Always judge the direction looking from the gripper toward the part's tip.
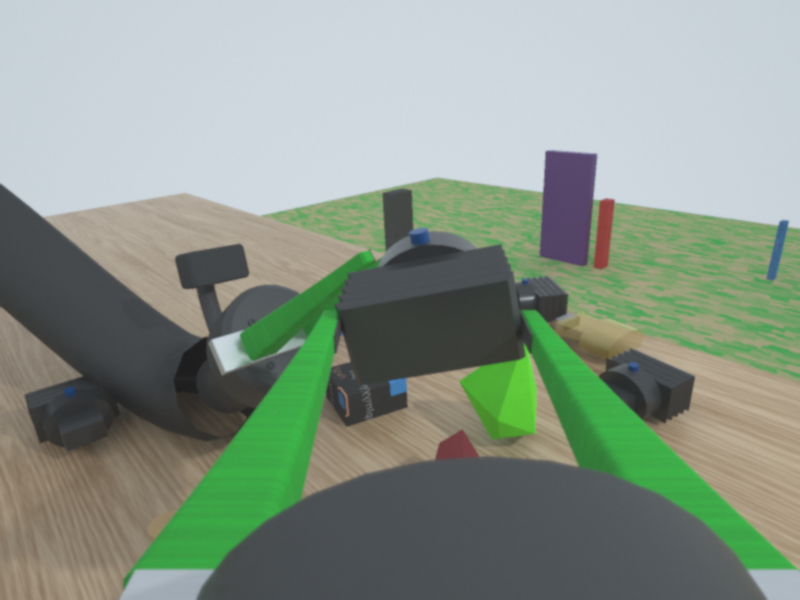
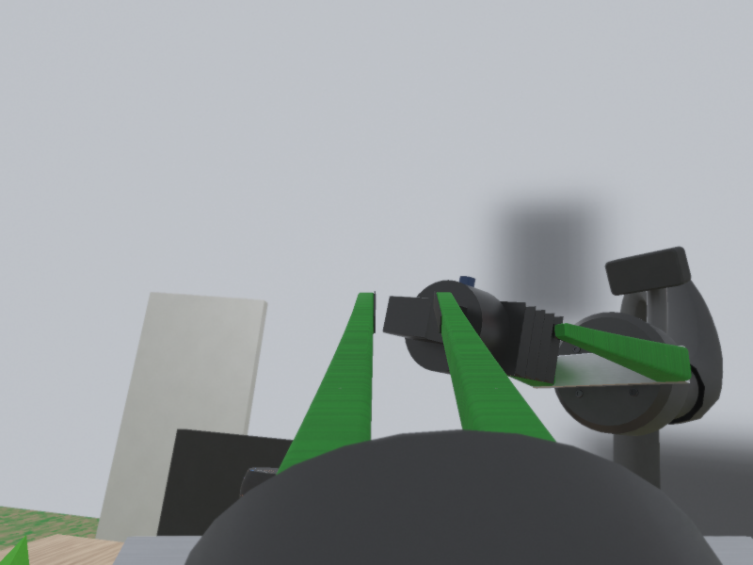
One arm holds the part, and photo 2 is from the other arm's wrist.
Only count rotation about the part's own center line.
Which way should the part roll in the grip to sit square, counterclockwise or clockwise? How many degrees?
12° clockwise

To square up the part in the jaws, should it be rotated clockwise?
Yes
